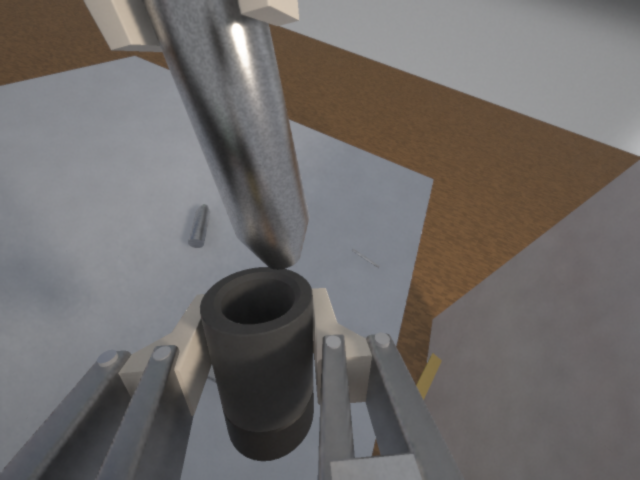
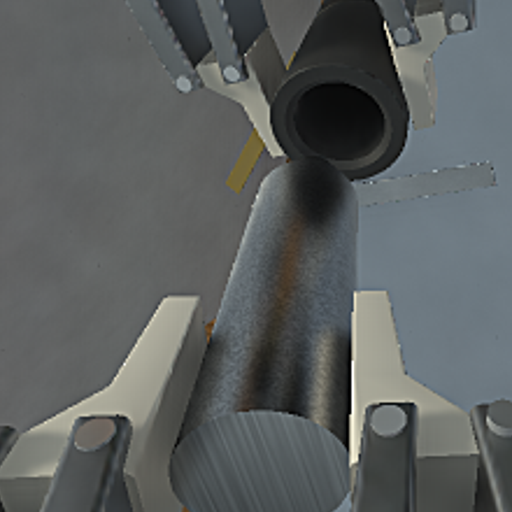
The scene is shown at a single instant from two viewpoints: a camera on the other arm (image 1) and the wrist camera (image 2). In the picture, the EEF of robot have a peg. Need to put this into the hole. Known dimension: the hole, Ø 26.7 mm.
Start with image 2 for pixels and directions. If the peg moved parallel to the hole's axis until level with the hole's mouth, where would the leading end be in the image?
(318, 157)
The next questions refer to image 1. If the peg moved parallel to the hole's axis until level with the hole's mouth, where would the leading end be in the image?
(284, 279)
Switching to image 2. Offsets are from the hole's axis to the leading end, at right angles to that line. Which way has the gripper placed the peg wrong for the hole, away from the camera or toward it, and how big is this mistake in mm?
Away from the camera, 12.7 mm.
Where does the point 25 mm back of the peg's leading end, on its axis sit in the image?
(304, 224)
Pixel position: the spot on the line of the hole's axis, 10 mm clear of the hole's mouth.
(332, 146)
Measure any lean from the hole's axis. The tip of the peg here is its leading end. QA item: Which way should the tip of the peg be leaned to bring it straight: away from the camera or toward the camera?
The tip should be leaned 12° toward the camera.
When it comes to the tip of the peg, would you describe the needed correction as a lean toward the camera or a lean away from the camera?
Toward
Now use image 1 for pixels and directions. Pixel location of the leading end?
(283, 258)
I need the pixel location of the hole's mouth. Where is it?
(258, 294)
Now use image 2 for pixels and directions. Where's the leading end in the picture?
(312, 177)
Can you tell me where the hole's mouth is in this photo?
(338, 127)
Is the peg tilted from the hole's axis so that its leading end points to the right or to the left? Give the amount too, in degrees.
4° left
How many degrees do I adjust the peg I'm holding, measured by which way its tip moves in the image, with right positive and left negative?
4°
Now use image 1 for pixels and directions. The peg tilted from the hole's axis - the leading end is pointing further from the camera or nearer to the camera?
further
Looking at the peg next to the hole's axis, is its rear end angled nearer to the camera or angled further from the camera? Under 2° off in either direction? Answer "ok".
nearer
